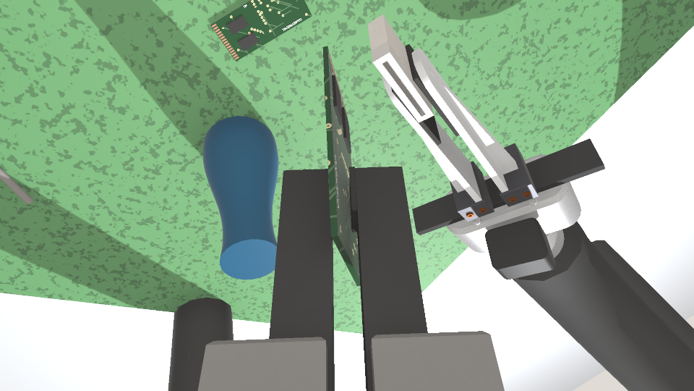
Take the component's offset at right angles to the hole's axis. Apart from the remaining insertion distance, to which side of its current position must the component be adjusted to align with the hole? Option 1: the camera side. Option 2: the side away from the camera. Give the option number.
2

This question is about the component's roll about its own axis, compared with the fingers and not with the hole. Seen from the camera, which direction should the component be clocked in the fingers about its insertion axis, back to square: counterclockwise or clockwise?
clockwise

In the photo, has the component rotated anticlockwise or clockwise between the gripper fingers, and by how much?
It has rotated 11° anticlockwise between the fingers.

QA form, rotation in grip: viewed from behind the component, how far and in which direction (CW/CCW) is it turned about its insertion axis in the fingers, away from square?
11° CCW

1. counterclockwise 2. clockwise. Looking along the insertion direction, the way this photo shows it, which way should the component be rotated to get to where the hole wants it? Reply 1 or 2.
1

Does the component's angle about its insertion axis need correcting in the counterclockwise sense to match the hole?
Yes.

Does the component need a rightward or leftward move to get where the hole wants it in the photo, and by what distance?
Rightward, 24.9 mm

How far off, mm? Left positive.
24.9 mm
